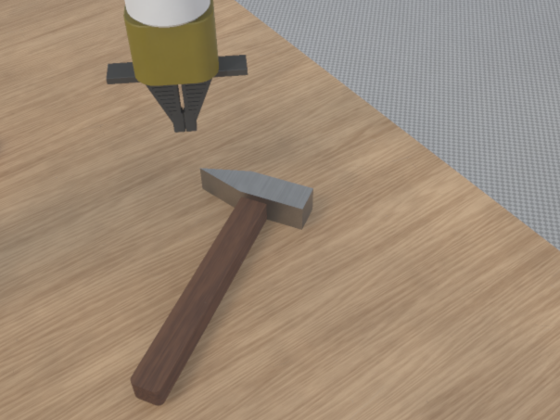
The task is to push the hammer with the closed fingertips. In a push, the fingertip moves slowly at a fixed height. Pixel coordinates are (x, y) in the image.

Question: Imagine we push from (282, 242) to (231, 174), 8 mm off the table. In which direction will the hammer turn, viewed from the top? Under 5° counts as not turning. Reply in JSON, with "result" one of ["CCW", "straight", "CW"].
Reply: {"result": "CW"}
